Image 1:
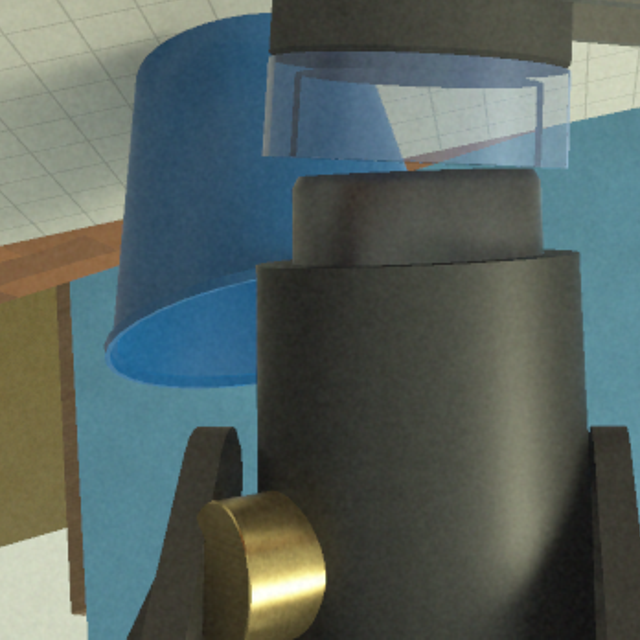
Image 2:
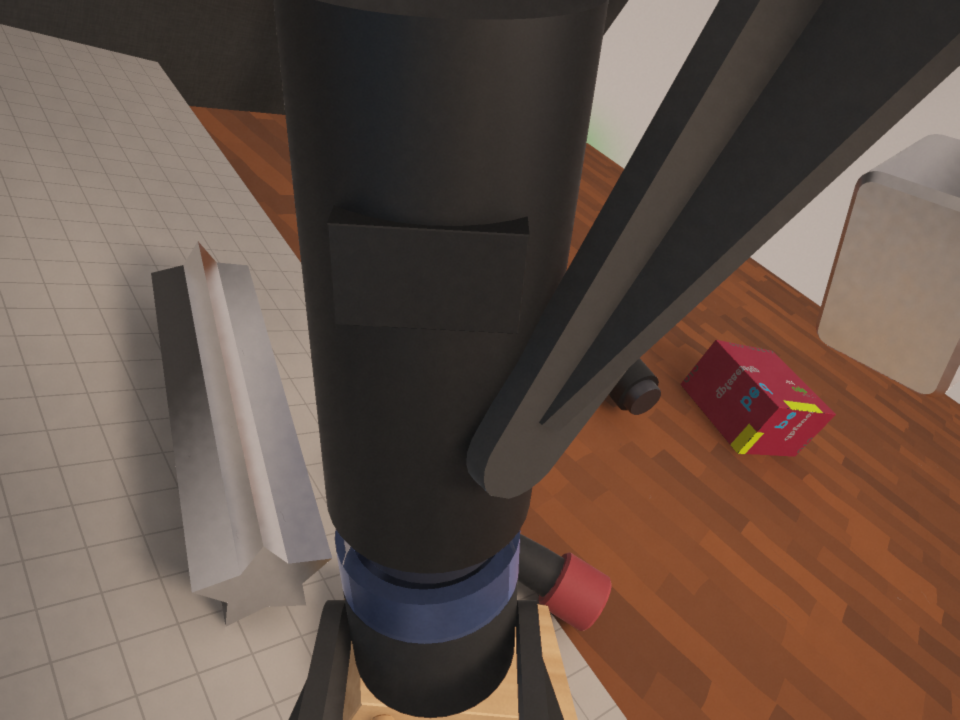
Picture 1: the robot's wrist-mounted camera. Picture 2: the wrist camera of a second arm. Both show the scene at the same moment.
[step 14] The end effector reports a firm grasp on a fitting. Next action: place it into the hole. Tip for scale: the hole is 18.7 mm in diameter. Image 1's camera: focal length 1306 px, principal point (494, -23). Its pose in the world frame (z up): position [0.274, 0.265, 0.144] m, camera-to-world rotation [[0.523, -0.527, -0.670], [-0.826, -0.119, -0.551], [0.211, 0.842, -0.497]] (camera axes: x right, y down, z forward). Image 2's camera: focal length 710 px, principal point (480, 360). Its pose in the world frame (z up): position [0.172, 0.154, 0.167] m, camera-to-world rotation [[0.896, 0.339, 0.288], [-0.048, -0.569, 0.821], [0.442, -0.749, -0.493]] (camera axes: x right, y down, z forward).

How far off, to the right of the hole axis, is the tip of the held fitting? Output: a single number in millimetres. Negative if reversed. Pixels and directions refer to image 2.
0.1
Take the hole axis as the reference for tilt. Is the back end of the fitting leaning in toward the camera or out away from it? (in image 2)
toward
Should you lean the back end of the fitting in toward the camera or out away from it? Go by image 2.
away
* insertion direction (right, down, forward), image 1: [0.04, -0.99, 0.15]
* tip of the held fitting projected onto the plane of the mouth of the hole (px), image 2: (428, 526)
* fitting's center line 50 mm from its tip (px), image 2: (439, 114)
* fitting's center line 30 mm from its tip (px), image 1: (428, 599)
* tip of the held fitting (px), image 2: (428, 521)
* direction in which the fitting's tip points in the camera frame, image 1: [-0.04, -0.99, 0.17]
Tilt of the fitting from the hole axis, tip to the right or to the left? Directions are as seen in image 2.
left
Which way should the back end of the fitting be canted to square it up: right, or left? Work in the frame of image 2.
It should be canted left.
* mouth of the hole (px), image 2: (428, 526)
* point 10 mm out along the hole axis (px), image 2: (424, 466)
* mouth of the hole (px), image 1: (415, 162)
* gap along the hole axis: 0.8 mm
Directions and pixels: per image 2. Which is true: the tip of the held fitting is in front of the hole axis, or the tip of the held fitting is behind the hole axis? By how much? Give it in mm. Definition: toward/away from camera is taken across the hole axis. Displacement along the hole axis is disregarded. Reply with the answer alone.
in front, 0.1 mm
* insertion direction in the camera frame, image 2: [0.00, 0.82, 0.57]
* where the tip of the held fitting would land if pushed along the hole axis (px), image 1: (417, 162)
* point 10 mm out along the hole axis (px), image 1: (409, 299)
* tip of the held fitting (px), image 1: (416, 173)
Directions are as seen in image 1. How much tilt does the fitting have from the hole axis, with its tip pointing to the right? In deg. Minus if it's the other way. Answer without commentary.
-4.3
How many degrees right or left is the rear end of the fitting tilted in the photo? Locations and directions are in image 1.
4.3° right.
